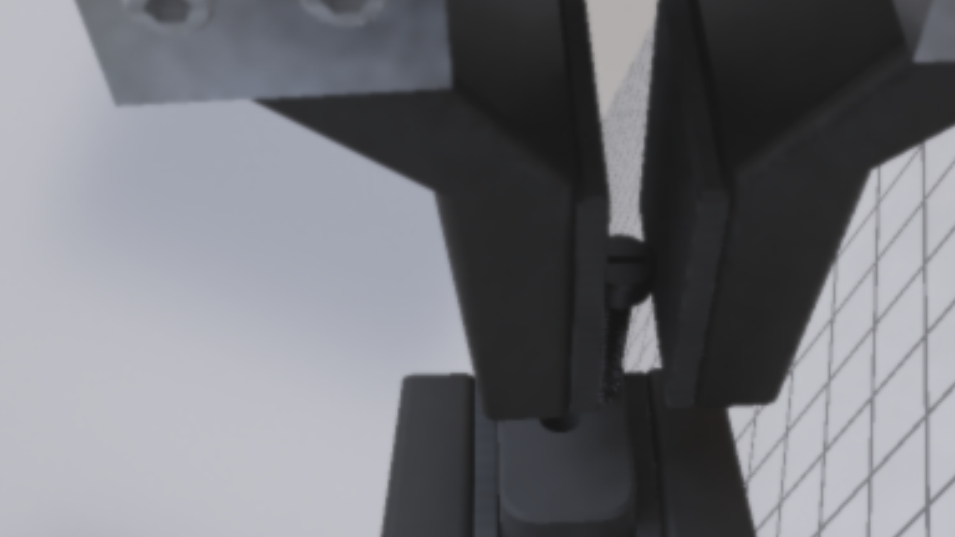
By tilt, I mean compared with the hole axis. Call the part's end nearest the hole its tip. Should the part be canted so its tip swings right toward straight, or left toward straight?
Right

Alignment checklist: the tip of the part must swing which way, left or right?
right

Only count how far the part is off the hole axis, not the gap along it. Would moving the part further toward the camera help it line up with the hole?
Yes

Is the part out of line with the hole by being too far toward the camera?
No

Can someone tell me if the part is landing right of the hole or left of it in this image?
It's landing right of it.

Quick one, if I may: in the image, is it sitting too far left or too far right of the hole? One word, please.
right

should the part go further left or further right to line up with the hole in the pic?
further left

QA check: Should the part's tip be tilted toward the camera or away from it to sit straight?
The tip should be tilted 9° toward the camera.
